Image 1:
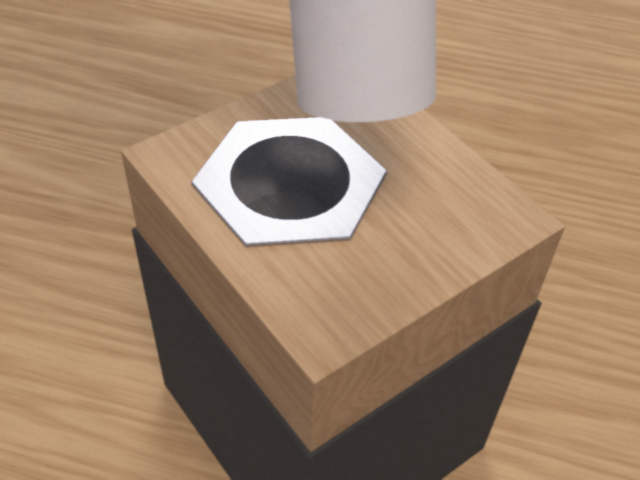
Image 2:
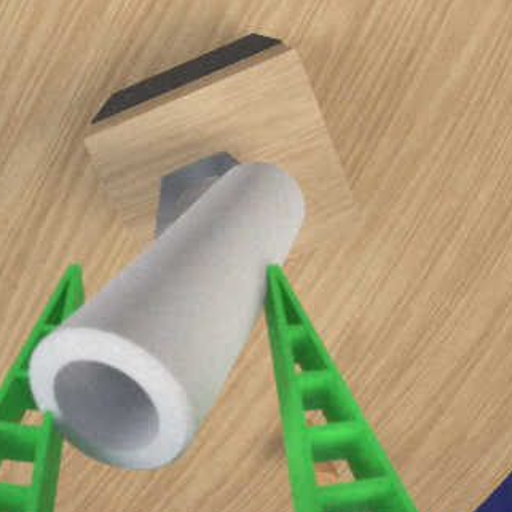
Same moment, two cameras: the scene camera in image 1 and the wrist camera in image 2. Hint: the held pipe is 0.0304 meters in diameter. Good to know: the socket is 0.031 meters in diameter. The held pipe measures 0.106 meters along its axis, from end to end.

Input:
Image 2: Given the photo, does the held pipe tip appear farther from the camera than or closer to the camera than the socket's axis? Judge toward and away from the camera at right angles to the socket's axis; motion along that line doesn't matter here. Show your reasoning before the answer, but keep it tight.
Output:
Image 2: leading end at (258, 206), socket at (214, 214)
Image 1: leading end at (366, 97), socket at (290, 175)
Let g be the gap along the axis, d the offset away from image 2's camera, and s the offset to the right in image 2
s ≈ 15.3 mm
In image 2 it looks 0.3 mm out along the axis: 0.35 g + 0.93 d - 0.09 s = 0.3
In image 1 it looks 17.4 mm out along the axis: 0.71 g - 0.35 d - 0.62 s = 17.4
Solving: g = 32.7 mm, d = -10.5 mm
So: Closer
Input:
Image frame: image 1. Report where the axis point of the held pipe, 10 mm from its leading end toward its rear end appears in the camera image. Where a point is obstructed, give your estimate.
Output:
(364, 52)
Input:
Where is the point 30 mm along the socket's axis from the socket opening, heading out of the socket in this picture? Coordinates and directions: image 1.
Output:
(290, 82)
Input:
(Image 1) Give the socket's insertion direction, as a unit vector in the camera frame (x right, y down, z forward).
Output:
[-0.03, 0.65, 0.76]
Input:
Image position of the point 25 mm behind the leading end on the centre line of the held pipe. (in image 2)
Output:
(238, 234)
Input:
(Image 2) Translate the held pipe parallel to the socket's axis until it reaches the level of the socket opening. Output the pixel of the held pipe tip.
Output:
(246, 178)
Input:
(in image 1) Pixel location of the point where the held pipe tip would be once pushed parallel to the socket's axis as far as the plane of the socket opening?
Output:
(356, 199)
